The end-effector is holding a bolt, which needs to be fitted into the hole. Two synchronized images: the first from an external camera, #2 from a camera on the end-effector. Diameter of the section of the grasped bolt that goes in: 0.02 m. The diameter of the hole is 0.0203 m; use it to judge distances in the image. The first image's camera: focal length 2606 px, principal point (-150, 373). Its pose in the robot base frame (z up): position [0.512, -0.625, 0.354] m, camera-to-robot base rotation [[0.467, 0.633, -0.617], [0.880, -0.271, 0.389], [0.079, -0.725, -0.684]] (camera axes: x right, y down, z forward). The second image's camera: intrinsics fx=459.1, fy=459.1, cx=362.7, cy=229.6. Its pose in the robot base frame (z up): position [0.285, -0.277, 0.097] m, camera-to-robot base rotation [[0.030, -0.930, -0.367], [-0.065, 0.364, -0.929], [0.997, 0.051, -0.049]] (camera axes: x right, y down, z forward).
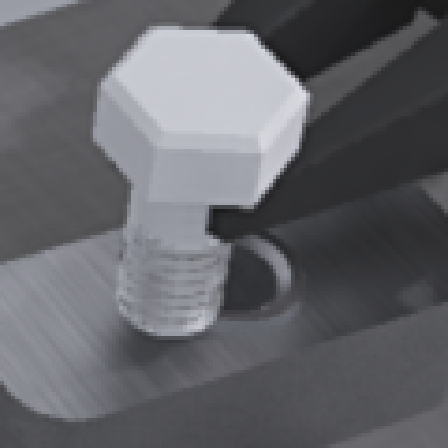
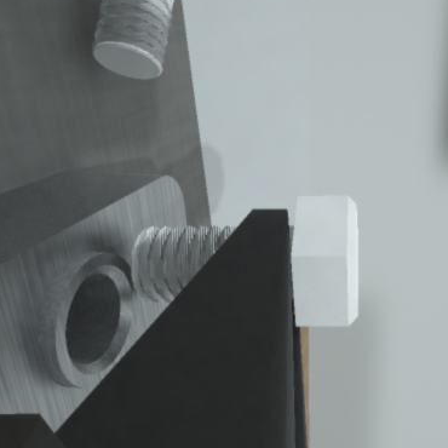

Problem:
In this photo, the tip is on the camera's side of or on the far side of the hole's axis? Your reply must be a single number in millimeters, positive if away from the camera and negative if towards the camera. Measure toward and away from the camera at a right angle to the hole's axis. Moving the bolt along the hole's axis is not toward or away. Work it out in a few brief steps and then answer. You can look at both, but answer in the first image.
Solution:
The first image: tip at (167, 301), hole at (228, 268)
The second image: tip at (148, 264), hole at (103, 318)
Let g be the gap along the axis, d the offset away from the first image's camera, and s the offset to the right in the first image
s ≈ -9.8 mm
In the first image it looks -8.4 mm out along the axis: 0.77 g + 0.64 d + 0.01 s = -8.4
In the second image it looks -14.4 mm across the axis (down is positive): 0.99 d - 0.13 s = -14.4
Solving: g = 2.4 mm, d = -15.8 mm
So: -15.8
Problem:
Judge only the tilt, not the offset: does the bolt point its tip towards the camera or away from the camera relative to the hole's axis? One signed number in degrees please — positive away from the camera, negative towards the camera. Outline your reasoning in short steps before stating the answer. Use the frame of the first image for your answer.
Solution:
If it were straight, the bolt would be seen about 50° from end-on
It's seen about 45° from end-on
Its tail end leans 50 - 45 = 5° towards the camera, so its tip points away from the camera
So: +5
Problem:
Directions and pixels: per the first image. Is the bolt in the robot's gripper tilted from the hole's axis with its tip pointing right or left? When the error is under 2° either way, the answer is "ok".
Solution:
ok
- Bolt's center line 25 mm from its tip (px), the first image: (184, 203)
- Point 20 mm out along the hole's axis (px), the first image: (247, 187)
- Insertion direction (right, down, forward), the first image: [-0.08, 0.73, 0.68]
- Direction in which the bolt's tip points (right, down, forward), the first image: [-0.04, 0.68, 0.73]
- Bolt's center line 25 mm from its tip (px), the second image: (245, 263)
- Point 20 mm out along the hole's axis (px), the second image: (189, 324)
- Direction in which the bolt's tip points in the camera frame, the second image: [-1.00, 0.01, 0.00]
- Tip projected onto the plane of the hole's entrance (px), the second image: (140, 263)
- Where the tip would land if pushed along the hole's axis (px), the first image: (165, 310)
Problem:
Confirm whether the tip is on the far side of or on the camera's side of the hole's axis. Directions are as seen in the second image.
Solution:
Far side
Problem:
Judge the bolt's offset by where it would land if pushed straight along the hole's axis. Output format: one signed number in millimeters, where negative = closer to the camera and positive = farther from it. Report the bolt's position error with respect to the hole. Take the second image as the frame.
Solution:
12.7
